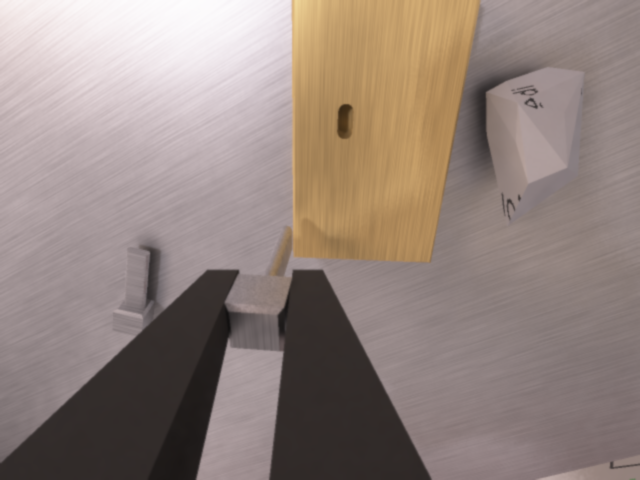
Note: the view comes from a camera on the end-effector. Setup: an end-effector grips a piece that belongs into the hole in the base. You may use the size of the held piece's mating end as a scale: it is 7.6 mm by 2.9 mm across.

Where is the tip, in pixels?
[287, 238]
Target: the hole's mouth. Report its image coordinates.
[345, 121]
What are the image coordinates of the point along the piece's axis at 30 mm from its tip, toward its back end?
[261, 313]
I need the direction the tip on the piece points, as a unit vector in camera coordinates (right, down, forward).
[0.09, -0.48, 0.87]
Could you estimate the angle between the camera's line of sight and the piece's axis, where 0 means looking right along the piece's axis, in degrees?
30 degrees
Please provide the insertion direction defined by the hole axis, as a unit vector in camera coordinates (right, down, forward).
[0.03, -0.47, 0.88]
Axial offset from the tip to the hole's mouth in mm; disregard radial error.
Can't tell exactly when looking along the axis: probably 7 to 19 mm. A side view would settle it.
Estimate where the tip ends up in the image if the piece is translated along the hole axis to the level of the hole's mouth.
[291, 219]
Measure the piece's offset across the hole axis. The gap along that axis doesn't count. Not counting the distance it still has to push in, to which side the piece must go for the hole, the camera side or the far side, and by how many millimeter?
To the camera side, 29 mm.
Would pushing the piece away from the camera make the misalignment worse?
Yes
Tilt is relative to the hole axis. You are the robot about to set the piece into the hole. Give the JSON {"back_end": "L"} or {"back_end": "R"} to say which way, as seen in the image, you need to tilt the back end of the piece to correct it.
{"back_end": "R"}
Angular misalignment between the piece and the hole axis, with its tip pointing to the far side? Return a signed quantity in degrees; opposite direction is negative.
-1
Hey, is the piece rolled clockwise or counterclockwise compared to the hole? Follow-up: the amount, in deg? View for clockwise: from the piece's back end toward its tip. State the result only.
counterclockwise, 1 degree
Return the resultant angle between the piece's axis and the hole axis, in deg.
3 degrees
